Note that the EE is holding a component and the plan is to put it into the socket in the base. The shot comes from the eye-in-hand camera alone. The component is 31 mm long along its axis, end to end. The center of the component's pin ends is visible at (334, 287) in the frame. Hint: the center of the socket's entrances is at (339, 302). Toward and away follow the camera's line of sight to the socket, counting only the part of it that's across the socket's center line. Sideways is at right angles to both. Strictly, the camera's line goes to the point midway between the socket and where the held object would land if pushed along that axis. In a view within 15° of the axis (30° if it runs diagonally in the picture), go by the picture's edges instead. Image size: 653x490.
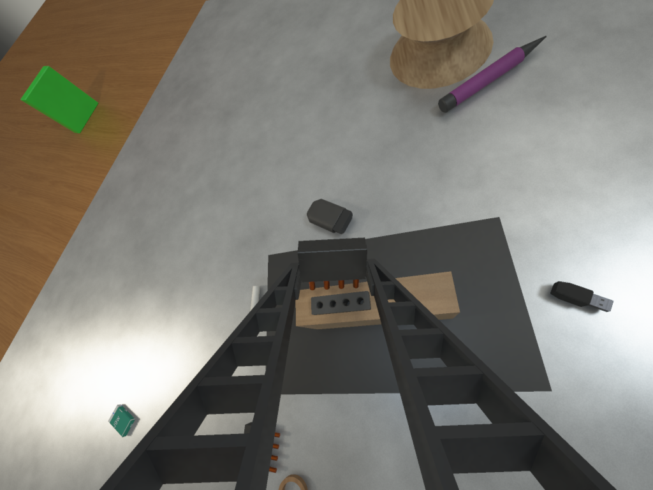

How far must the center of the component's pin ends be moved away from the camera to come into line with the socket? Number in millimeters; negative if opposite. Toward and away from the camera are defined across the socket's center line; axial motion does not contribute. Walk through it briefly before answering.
Leading end at (334, 287), socket at (339, 302)
Gap along the axis ≈ 6.7 mm
Pushed straight in, it lands at (337, 289)
Its miss has a component of 8.2 px further from the camera
Scale that way ≈ 1.68 px/mm
Offset = 8.2 / 1.68 = 4.9 mm
Answer: -4.9
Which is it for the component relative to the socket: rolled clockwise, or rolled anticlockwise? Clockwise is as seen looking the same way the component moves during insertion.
Anticlockwise
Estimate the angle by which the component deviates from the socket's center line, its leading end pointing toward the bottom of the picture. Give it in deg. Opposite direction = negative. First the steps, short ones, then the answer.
Leading end at (334, 287)
30 mm back along its center line: (332, 246)
If it were straight, that would be at (315, 275)
The difference has a component of 34.2 px toward the top of the picture
At about 2.12 px/mm, that's 34.2 / 2.12 = 16.1 mm
Its rear end leans asin(16.1 / 30) = 32° that way, so its leading end points toward the bottom of the picture
Answer: 32
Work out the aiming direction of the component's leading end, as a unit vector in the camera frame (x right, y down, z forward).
[0.05, 0.76, 0.65]
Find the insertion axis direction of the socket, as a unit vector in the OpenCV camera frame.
[0.31, 0.32, 0.89]
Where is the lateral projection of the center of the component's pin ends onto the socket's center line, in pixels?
(336, 301)
